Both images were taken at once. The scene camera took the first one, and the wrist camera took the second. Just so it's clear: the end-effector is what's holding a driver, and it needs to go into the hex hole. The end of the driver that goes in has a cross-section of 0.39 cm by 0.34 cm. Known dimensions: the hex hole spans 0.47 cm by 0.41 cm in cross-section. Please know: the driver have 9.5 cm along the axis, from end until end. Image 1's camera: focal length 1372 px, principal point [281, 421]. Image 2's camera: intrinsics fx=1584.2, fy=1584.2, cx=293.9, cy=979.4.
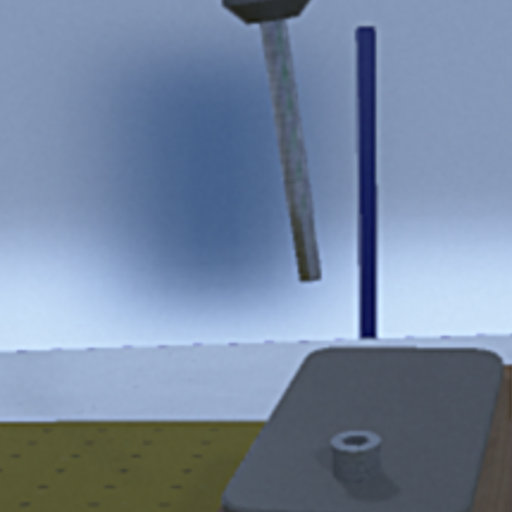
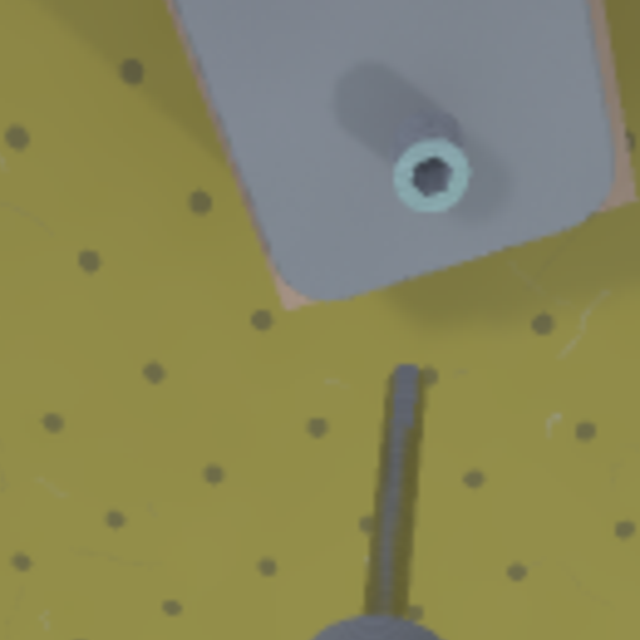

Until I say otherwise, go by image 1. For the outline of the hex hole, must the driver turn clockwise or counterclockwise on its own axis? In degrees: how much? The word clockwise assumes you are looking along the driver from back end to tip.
Hard to tell from this view: probably between 9° clockwise and 24° counterclockwise. A closer look or another angle would help.
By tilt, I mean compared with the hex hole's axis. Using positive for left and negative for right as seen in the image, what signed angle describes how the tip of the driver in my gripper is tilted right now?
-5°
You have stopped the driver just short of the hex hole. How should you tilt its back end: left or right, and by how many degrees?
Right, 5°
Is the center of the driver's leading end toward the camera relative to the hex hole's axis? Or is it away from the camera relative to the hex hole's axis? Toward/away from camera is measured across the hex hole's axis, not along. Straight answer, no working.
Toward
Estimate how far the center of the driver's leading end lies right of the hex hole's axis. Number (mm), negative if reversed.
-5.5
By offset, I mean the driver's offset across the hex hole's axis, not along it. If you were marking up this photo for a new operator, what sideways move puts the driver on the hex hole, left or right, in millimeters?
Right, 5.5 mm
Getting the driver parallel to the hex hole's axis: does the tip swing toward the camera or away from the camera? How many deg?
Away, 4°
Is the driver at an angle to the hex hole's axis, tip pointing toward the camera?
Yes
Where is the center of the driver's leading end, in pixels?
[310, 279]
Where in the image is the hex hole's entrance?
[355, 440]
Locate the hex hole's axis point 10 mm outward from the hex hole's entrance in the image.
[352, 382]
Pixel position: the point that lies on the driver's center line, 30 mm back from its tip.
[281, 78]
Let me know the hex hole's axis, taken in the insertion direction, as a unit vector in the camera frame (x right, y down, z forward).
[0.07, 0.92, 0.39]
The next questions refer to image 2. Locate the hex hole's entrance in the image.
[431, 176]
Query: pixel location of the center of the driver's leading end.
[407, 378]
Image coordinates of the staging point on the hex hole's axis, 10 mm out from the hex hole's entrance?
[437, 231]
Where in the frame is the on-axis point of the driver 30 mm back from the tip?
[387, 586]
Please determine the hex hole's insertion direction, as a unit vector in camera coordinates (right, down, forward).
[-0.01, -0.84, 0.54]
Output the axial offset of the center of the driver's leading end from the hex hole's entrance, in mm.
27.8 mm
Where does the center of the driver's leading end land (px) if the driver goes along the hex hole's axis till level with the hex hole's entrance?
[394, 216]
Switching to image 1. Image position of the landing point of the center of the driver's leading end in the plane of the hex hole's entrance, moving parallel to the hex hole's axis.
[321, 447]
